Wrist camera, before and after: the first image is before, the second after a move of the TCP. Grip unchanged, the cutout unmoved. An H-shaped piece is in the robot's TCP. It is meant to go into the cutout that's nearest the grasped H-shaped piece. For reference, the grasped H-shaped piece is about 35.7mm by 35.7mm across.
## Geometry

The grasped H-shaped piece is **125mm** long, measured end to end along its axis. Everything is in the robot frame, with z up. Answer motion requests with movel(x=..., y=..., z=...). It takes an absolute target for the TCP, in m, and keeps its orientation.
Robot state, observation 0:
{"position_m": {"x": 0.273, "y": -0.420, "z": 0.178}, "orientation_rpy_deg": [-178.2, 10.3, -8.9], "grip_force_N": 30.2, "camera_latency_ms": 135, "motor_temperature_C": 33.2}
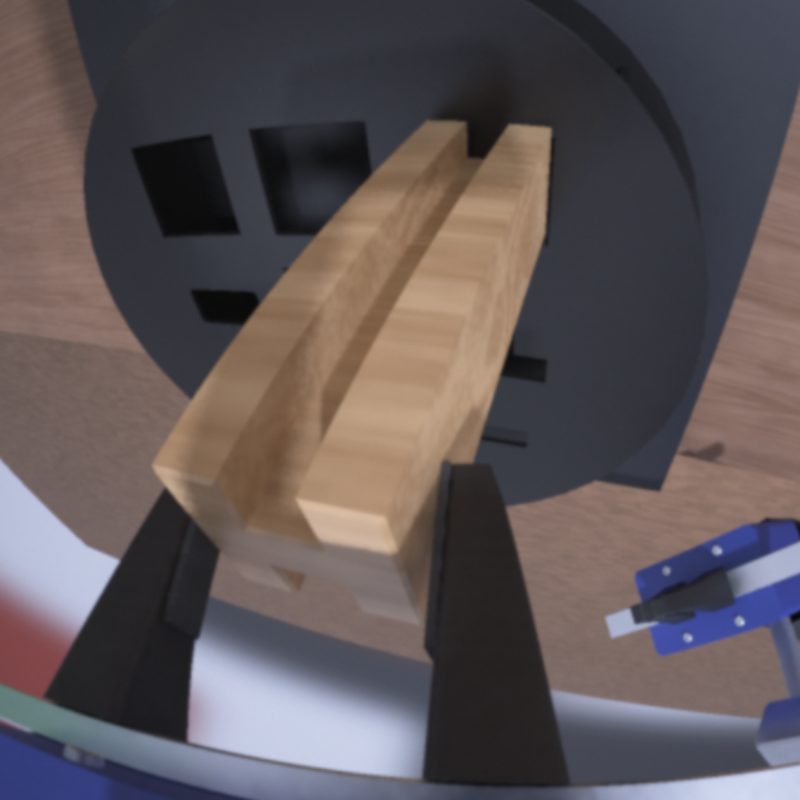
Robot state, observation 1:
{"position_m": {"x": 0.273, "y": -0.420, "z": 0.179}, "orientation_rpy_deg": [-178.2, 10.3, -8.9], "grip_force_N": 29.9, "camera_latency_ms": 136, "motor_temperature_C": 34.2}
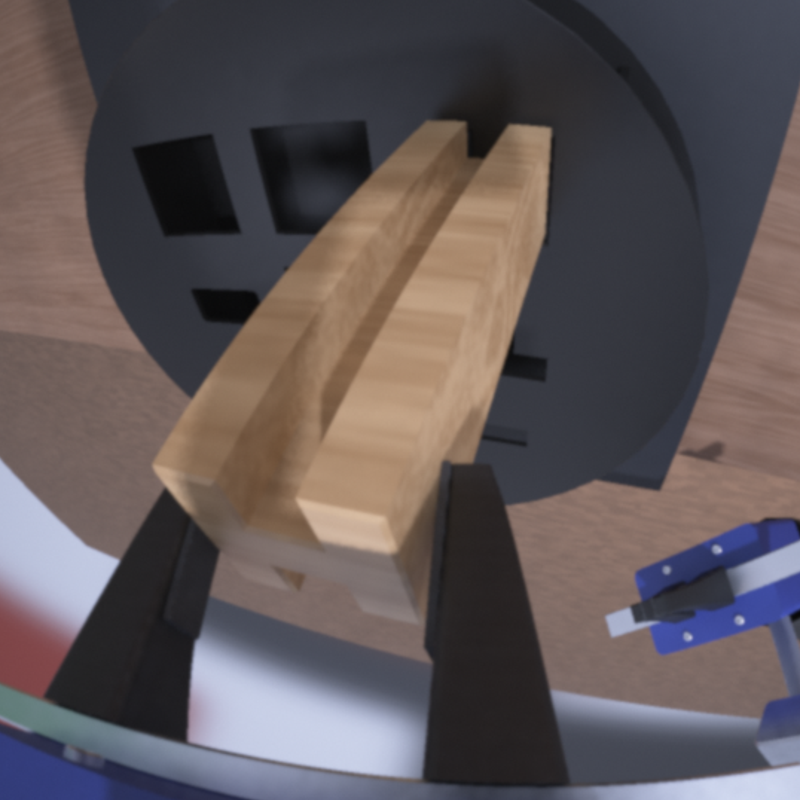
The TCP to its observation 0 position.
movel(x=0.273, y=-0.420, z=0.178)
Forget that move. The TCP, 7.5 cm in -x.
movel(x=0.198, y=-0.420, z=0.179)
